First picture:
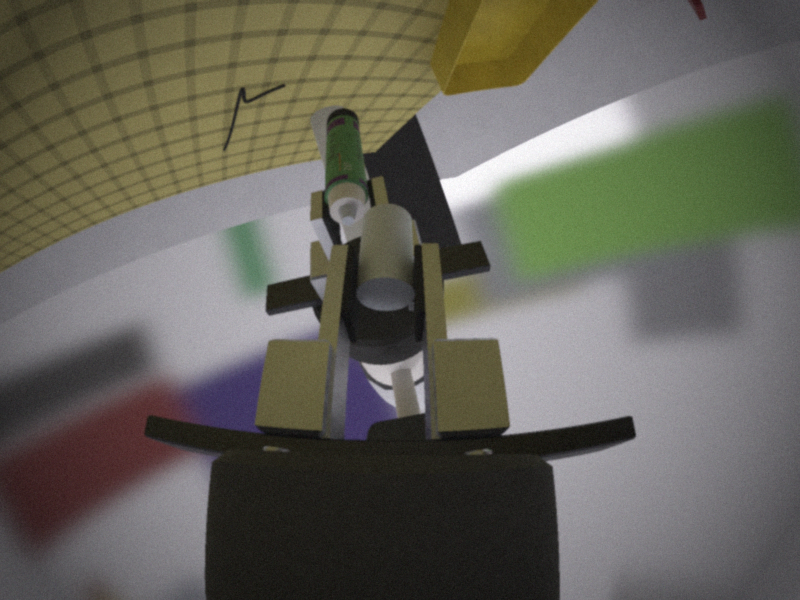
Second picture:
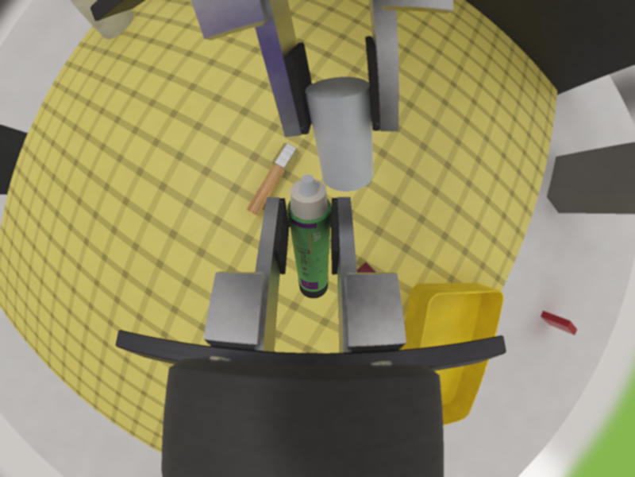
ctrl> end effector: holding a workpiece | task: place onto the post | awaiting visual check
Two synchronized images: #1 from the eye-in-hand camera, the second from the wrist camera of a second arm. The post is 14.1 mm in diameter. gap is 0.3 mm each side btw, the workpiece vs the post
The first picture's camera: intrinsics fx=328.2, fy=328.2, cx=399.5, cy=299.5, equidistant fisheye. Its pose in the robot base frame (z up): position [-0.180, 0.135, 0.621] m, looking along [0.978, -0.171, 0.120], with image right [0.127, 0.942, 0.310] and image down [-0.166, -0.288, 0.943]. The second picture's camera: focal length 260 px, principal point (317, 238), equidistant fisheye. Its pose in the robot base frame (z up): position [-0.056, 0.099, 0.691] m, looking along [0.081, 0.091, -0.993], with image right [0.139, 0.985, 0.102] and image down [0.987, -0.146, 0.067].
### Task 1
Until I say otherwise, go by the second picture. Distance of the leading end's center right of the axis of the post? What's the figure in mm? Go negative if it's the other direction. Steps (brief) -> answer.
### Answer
Leading end at (347, 174), post at (307, 178)
Gap along the axis ≈ 2.9 mm
Pushed straight on, it lands at (347, 181)
Its miss has a component of 39.6 px right
Scale that way ≈ 2.98 px/mm
Offset = 39.6 / 2.98 = 13.3 mm
=> 13.3
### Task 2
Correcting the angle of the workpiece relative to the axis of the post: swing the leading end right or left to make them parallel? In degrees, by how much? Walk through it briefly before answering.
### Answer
Leading end at (347, 174)
30 mm back along its center line: (337, 88)
If it were straight, that would be at (354, 88)
The difference has a component of 16.9 px left
At about 3.87 px/mm, that's 16.9 / 3.87 = 4.4 mm
Its rear end leans asin(4.4 / 30) = 8° that way, so its leading end points right
=> 8° left
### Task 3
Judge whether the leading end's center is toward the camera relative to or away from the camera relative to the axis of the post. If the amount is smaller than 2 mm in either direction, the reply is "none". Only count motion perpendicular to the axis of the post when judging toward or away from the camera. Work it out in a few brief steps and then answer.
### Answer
The second picture: leading end at (347, 174), post at (307, 178)
The first picture: leading end at (387, 221), post at (348, 221)
Let g be the gap along the axis, d the offset away from the second picture's camera, and s the offset to the right in the second picture
s ≈ 13.3 mm
In the second picture it looks 0.7 mm out along the axis: 0.76 g + 0.65 d - 0.06 s = 0.7
In the first picture it looks 1.2 mm out along the axis: 0.67 g - 0.73 d - 0.12 s = 1.2
Solving: g = 2.9 mm, d = -1.1 mm
=> none
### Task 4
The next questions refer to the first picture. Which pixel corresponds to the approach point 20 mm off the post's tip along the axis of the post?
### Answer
(351, 264)
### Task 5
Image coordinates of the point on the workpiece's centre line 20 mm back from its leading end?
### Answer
(386, 266)
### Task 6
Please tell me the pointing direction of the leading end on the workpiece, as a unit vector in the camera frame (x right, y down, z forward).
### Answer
[-0.01, -0.83, 0.55]
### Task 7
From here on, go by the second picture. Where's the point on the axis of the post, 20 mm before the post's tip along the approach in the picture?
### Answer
(305, 127)
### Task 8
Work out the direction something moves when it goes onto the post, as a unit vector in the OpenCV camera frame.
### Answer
[0.01, 0.59, 0.81]
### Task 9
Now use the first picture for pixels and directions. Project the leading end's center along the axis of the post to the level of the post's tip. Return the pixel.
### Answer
(386, 216)
